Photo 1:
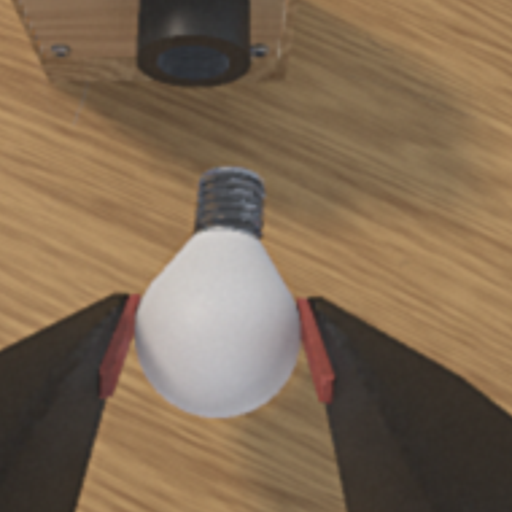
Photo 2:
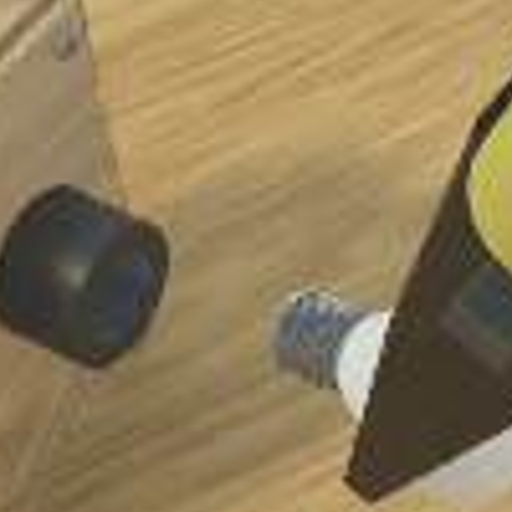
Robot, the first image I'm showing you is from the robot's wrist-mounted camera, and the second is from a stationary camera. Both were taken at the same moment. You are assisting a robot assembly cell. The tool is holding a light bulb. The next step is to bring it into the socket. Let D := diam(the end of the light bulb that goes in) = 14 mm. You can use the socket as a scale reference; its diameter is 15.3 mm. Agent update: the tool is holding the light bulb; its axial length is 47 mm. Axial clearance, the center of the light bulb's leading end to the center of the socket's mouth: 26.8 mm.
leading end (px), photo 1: (232, 182)
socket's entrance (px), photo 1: (193, 63)
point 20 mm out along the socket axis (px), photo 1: (191, 149)
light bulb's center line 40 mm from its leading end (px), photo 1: (213, 376)
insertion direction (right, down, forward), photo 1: [0.04, -0.98, 0.18]
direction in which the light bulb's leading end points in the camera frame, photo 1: [0.12, -0.93, 0.33]
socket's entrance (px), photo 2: (120, 296)
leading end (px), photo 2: (298, 328)
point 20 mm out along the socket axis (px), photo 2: (229, 347)
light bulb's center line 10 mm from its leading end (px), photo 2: (348, 350)
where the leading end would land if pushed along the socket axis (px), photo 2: (153, 261)
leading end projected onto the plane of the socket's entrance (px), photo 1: (233, 63)
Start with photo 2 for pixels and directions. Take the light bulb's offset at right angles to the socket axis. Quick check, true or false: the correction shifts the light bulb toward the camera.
True
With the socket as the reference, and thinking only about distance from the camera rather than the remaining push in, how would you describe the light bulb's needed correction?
Closer to the camera
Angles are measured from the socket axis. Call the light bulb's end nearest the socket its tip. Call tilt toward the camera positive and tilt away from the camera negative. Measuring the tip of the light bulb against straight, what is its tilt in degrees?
-10°
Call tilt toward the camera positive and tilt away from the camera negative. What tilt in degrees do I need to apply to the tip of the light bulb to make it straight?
+10°
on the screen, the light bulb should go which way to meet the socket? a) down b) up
a
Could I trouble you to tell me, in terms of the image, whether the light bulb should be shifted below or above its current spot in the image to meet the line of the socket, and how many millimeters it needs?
Below, 7.1 mm
